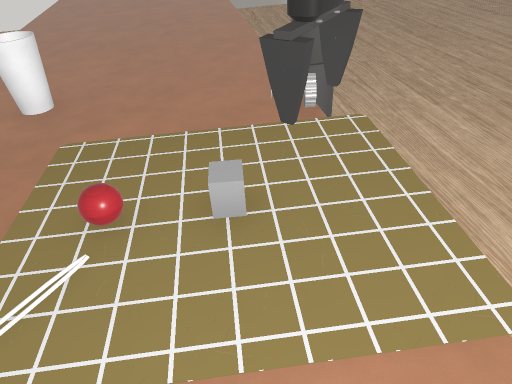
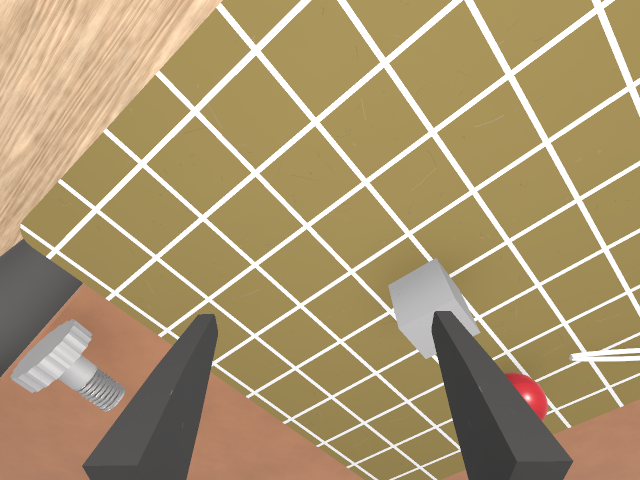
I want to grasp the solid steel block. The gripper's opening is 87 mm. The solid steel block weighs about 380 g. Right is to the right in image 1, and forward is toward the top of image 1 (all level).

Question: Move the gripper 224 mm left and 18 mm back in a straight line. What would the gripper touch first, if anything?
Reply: Nothing
